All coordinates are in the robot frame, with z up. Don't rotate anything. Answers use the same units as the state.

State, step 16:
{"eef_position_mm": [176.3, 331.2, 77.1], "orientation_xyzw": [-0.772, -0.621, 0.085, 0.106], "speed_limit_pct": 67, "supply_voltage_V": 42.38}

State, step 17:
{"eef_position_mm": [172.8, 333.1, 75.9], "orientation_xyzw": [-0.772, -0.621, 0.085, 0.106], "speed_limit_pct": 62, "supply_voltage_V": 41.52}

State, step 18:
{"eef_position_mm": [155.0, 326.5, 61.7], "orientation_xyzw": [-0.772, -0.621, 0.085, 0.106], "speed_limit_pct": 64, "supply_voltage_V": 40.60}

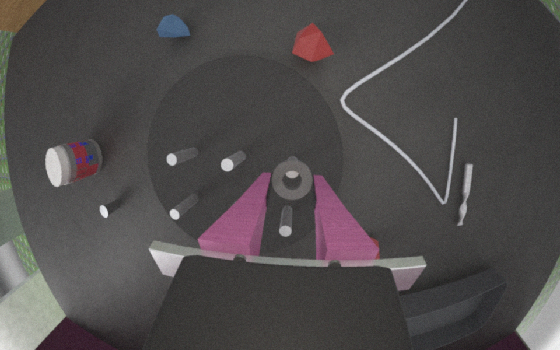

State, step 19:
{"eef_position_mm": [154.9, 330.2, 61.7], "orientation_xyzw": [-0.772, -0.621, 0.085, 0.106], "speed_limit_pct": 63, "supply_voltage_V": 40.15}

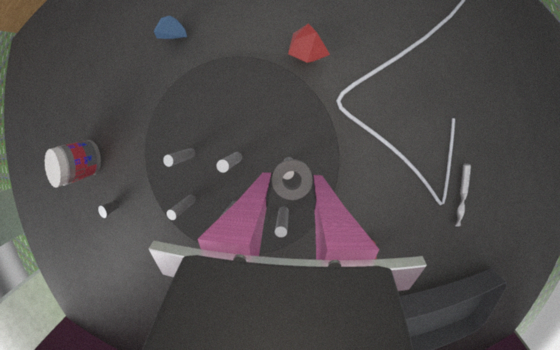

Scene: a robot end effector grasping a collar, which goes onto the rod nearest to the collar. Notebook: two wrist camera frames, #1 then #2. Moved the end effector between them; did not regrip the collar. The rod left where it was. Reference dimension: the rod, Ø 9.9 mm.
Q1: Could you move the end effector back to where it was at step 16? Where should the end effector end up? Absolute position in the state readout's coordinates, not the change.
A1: [176.3, 331.2, 77.1]
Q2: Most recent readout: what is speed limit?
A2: 63%
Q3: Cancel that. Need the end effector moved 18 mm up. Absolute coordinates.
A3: [154.9, 330.2, 79.7]
